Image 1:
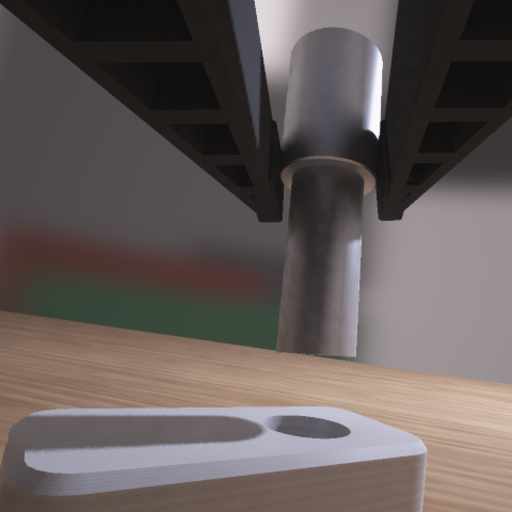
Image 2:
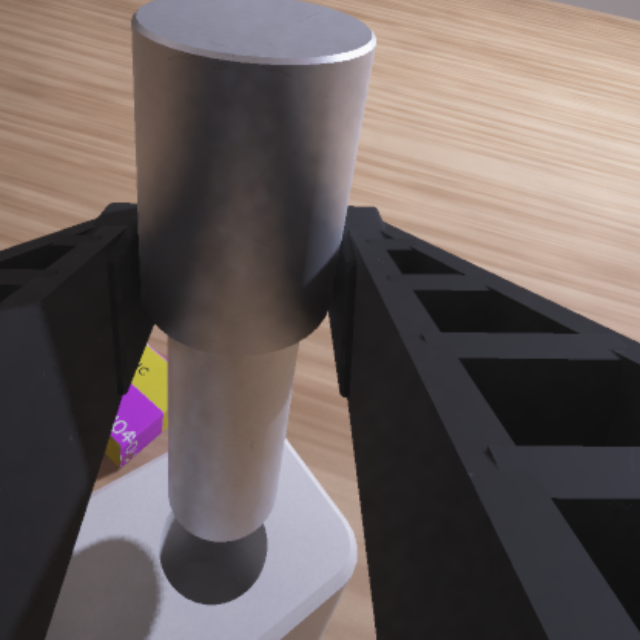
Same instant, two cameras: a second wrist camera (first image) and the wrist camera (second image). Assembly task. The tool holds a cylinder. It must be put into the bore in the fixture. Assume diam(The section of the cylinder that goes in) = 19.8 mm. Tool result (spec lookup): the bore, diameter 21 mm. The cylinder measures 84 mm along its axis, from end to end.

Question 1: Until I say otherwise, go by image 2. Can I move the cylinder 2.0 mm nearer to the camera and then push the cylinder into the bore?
No. Swing the cylinder's top 4° to the right and 3° nearer to the camera, pivoting on its tip. Then make that move, and slide it straight in.
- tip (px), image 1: (316,354)
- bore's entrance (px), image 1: (306,425)
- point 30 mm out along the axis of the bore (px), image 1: (323,300)
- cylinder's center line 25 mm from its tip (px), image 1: (323,257)
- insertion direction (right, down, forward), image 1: [-0.13, 0.98, -0.16]
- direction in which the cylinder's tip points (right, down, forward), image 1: [-0.06, 0.97, -0.22]
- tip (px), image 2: (223,485)
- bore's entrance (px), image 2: (214,542)
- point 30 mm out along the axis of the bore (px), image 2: (231,452)
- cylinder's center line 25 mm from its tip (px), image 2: (230,390)
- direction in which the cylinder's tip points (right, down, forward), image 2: [-0.10, 0.87, 0.49]
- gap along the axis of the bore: 16.5 mm
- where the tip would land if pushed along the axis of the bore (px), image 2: (214,531)
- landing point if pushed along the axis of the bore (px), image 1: (306,423)
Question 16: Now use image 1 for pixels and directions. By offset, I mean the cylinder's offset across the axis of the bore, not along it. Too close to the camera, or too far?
Too far.
